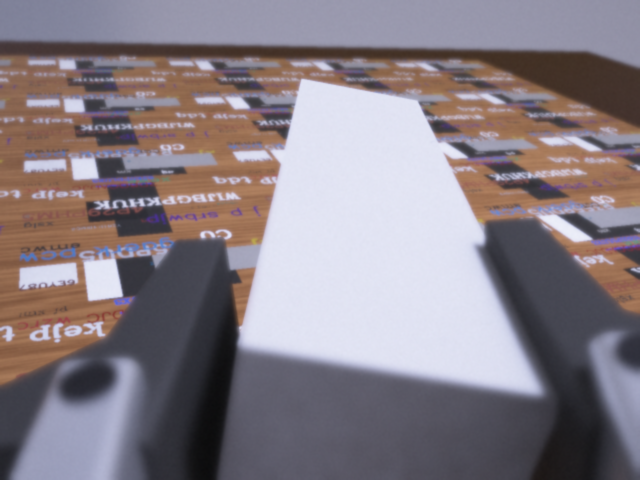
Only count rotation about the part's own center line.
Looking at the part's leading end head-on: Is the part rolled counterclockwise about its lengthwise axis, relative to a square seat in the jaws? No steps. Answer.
Yes
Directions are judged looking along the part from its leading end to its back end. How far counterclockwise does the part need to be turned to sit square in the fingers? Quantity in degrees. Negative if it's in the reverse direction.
-15
